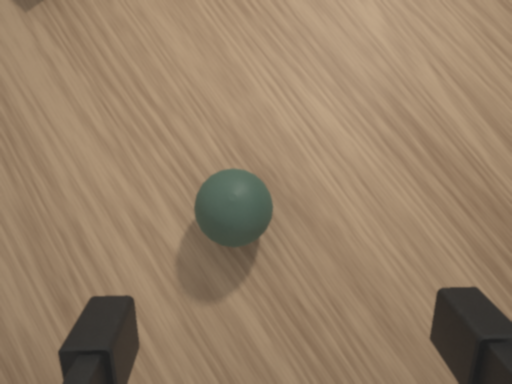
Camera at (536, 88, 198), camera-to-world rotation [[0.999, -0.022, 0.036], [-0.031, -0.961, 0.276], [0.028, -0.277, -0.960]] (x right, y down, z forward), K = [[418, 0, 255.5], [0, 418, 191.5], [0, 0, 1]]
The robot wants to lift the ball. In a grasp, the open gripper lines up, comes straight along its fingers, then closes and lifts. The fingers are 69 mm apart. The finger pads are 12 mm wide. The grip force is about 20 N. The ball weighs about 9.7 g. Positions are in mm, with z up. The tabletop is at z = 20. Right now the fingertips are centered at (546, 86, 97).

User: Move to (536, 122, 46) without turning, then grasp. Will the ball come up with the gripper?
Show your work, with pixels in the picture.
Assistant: Open fingertips: (147, 219) and (332, 216)
Their height above the table: 26 mm
Way in: clear.
The fingers overlap it by 3 mm from their tips.
They meet a corner or a slope.
That's too steep for friction to hold.
Answer: No

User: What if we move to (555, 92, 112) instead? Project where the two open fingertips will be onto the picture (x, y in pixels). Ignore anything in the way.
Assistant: (163, 296) and (499, 288)

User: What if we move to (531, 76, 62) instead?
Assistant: (112, 359) and (338, 352)

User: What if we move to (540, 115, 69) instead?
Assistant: (143, 224) and (361, 220)

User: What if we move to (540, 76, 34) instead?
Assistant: (160, 349) and (346, 344)

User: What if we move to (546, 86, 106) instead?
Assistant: (126, 323) and (451, 315)

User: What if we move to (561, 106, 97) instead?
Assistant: (199, 238) and (476, 233)
